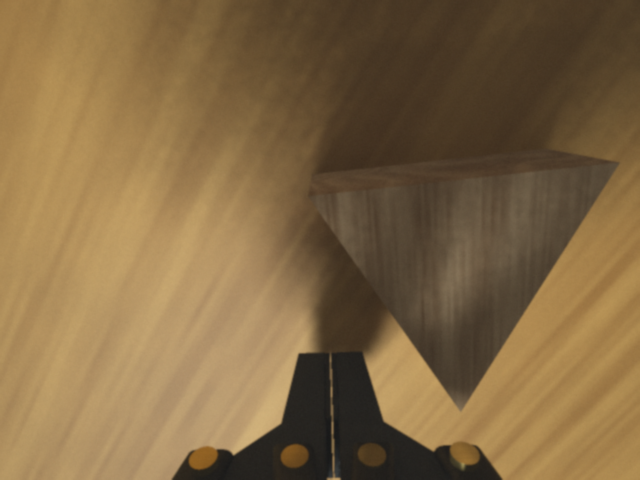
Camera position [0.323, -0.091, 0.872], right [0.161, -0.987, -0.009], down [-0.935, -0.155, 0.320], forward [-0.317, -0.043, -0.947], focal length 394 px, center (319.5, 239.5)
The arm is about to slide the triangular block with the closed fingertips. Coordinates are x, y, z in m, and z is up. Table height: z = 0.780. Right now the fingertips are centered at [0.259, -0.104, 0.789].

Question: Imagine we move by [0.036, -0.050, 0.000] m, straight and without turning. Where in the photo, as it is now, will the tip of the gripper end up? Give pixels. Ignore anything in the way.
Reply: [573, 278]

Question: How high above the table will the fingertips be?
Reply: 0.009 m

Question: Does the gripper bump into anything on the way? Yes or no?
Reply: Yes

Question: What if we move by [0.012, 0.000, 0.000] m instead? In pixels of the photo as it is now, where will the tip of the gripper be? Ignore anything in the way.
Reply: [339, 339]

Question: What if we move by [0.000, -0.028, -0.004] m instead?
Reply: [436, 384]

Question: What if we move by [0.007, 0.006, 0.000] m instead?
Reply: [311, 352]
